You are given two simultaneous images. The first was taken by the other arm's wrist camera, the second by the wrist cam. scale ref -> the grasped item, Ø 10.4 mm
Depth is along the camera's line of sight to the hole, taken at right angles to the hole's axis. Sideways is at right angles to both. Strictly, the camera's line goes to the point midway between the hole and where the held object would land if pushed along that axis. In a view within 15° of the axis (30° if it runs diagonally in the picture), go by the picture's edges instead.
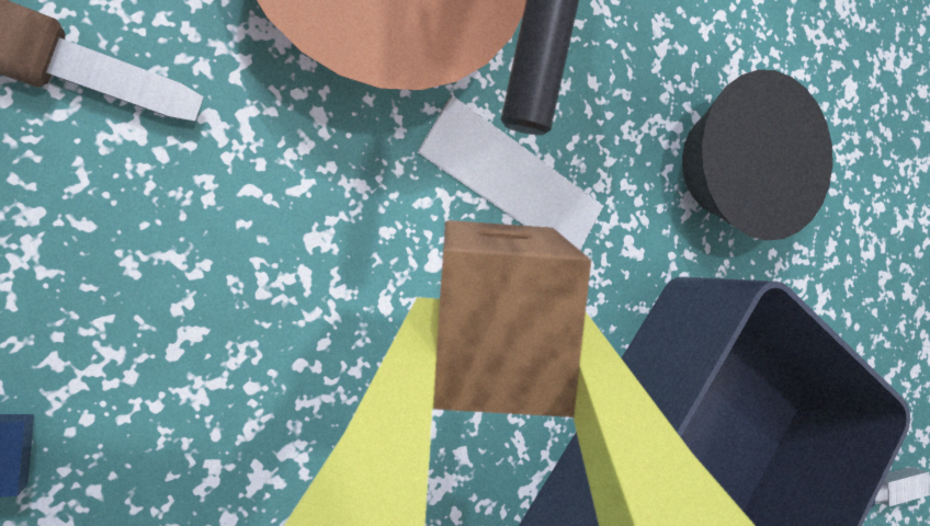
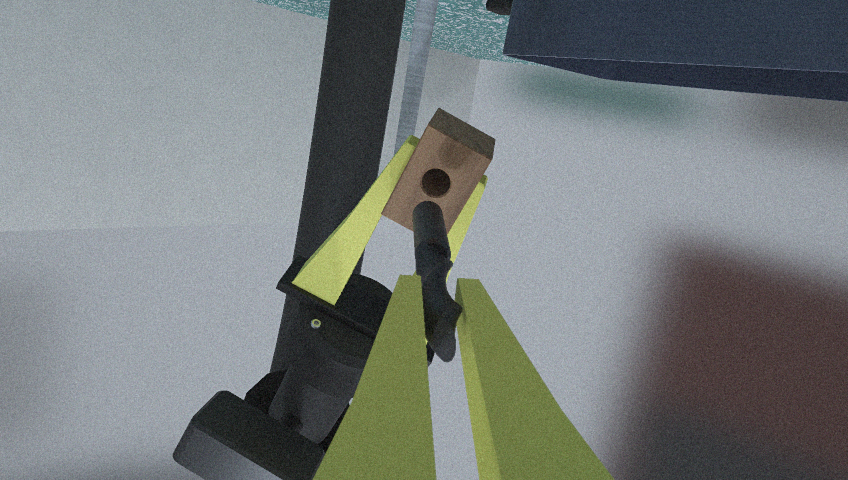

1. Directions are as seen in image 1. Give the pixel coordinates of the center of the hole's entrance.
[504, 234]
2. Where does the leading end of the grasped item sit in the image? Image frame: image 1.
[524, 129]
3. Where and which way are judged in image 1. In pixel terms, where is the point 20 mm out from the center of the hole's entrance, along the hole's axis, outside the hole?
[512, 140]
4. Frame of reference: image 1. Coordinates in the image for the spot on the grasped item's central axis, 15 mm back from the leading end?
[540, 56]
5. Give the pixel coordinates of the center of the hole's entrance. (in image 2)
[435, 182]
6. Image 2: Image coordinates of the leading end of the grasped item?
[427, 214]
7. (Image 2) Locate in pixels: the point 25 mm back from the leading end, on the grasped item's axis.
[430, 240]
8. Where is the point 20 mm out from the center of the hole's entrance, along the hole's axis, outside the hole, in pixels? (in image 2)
[428, 200]
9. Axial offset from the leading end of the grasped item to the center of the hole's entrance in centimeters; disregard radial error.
2.21 cm
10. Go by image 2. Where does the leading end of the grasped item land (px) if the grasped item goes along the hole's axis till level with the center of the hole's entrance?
[435, 193]
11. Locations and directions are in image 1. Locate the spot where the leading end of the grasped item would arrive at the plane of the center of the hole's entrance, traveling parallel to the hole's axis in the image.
[515, 237]
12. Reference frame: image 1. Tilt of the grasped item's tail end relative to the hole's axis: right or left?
Right
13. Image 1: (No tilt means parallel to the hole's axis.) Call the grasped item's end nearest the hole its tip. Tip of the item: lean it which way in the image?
Right
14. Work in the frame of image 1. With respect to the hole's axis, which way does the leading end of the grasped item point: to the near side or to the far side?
Near side
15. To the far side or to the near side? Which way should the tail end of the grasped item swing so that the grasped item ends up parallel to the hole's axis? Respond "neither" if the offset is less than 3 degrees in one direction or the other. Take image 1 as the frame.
Near side
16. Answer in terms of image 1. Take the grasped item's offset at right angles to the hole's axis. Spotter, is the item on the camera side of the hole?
Yes
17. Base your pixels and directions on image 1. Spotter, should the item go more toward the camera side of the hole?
No
